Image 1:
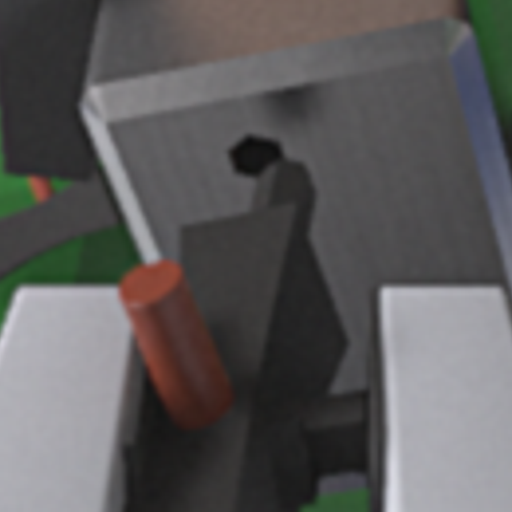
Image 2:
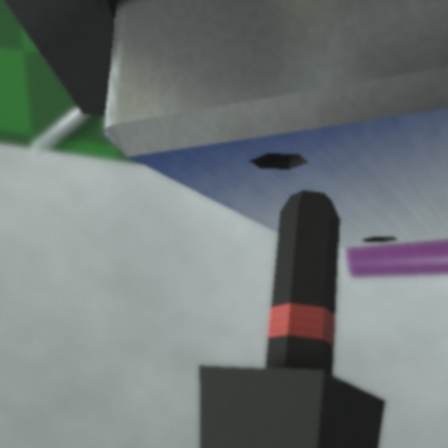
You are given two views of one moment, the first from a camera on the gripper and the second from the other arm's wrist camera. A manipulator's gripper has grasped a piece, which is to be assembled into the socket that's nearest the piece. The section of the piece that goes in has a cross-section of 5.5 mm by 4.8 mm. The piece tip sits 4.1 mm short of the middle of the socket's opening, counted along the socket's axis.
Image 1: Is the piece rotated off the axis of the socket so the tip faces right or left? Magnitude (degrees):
right, 6 deg
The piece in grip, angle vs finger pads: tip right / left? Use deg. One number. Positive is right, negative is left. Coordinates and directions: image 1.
+6
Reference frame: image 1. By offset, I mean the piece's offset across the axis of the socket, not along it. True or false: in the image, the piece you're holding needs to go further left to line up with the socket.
True
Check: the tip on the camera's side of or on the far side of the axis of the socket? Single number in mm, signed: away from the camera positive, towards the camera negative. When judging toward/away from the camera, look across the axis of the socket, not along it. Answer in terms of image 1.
-2
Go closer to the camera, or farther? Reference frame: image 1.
Farther.
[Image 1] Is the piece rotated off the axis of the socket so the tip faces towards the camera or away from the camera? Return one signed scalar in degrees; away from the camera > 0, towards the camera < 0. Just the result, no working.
+7
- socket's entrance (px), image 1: (257, 157)
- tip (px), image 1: (289, 174)
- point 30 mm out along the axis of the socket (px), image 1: (243, 422)
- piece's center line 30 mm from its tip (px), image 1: (239, 412)
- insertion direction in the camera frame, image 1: [0.01, -0.52, 0.86]
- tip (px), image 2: (311, 197)
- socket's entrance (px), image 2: (279, 161)
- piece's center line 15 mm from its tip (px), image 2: (298, 377)
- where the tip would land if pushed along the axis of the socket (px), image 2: (309, 154)
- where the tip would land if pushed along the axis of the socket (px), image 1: (290, 144)
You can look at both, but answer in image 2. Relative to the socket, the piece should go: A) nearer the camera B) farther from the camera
B
